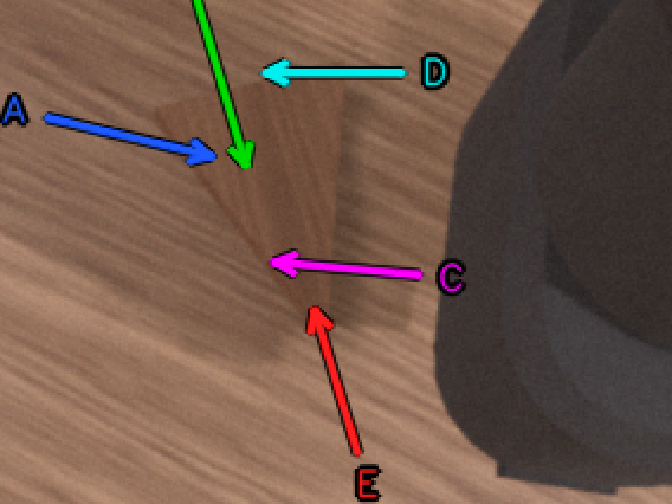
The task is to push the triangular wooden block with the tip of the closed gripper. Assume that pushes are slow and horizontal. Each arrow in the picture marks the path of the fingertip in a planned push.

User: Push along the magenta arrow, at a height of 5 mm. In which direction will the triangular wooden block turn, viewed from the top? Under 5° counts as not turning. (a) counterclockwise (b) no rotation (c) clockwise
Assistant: c
